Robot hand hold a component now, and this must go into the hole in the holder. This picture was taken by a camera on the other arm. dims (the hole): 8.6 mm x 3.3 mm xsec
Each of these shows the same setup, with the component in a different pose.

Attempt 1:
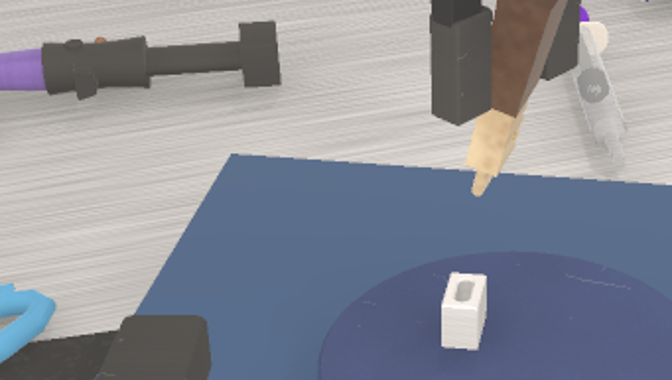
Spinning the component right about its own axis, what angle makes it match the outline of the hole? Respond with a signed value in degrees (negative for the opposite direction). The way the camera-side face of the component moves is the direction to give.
11
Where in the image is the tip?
(480, 186)
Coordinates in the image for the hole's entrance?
(464, 289)

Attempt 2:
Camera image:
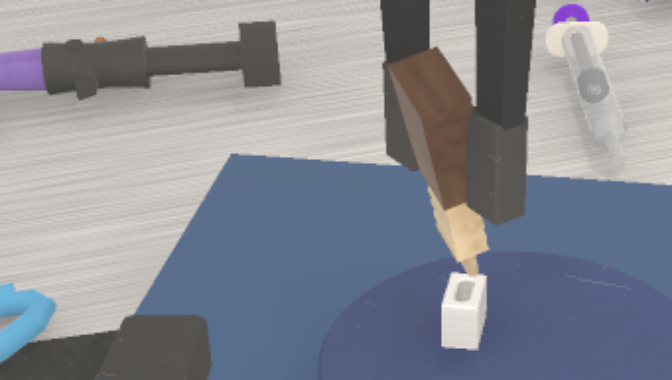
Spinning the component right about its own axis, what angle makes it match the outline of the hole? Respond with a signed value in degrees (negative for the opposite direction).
-30
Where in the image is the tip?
(468, 266)
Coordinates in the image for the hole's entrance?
(464, 289)

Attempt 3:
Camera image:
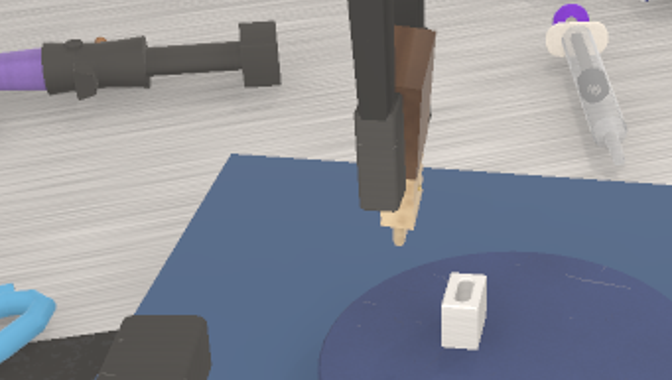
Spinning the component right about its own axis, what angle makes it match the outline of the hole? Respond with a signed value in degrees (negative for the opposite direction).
-1
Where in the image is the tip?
(401, 234)
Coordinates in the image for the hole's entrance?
(464, 289)

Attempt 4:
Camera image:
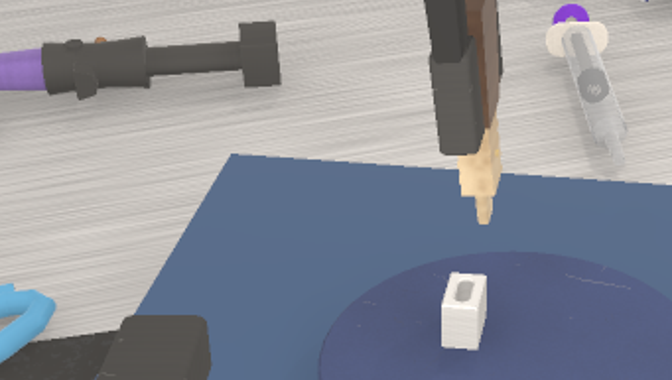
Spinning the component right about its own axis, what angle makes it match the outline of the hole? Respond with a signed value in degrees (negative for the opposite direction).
0
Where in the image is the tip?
(485, 216)
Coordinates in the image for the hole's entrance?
(464, 289)

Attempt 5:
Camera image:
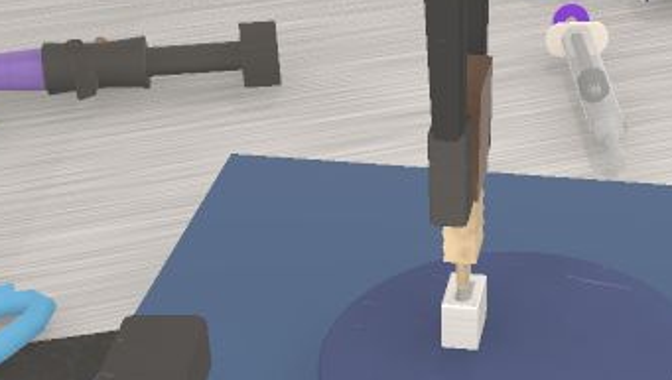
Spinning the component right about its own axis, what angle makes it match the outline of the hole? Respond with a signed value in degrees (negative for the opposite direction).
0
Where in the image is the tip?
(464, 281)
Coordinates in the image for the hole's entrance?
(464, 289)
